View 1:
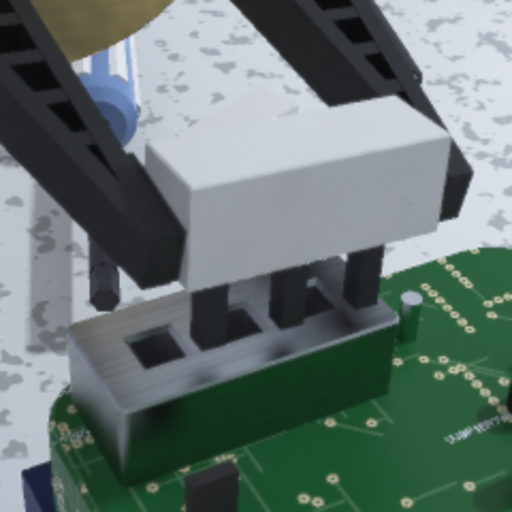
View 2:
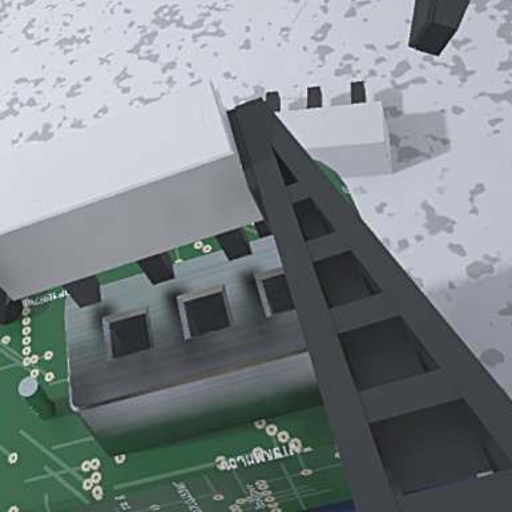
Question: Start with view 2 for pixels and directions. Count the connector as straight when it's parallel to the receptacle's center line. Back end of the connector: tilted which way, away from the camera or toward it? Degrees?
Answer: Toward the camera, 3°

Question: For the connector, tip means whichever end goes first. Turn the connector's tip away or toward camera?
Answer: toward

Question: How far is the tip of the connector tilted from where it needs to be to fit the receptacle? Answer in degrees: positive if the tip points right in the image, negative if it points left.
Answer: +4°

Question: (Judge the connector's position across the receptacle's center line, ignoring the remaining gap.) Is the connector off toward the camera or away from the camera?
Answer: away from the camera

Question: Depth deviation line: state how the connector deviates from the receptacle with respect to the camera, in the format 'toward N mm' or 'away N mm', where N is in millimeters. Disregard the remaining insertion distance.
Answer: away 7.1 mm

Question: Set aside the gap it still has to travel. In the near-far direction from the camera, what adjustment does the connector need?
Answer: Move it nearer the camera.

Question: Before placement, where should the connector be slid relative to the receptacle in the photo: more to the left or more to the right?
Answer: It should be slid more to the right.
